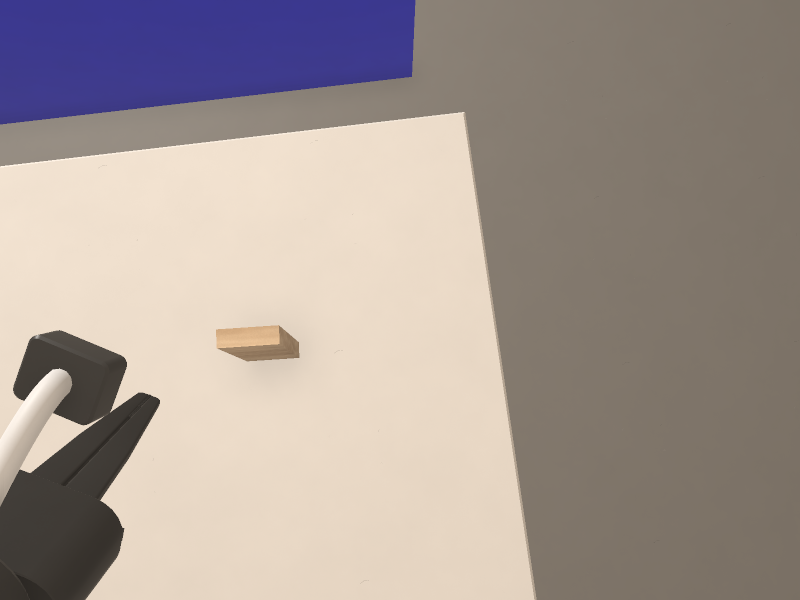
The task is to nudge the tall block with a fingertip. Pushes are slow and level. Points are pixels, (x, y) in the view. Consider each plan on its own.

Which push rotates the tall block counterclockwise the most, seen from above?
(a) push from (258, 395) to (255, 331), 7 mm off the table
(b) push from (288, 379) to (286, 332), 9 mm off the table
(b)
